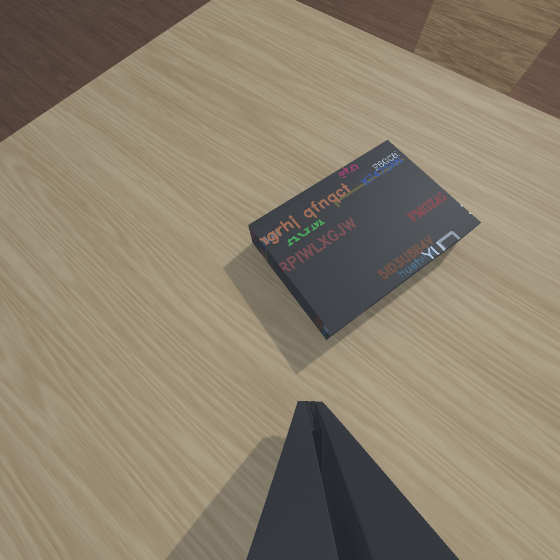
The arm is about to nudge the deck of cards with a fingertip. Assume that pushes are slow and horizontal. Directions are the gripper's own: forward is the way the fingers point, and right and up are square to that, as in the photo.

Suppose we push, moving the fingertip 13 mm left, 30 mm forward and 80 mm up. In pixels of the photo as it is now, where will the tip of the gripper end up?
(282, 241)

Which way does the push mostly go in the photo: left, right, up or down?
up

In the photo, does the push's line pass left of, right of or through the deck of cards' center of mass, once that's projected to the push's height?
Left of it

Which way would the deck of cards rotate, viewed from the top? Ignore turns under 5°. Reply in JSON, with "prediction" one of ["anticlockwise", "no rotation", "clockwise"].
{"prediction": "clockwise"}

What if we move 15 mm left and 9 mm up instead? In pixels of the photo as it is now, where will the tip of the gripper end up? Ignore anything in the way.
(274, 397)

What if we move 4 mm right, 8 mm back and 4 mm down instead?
(320, 442)
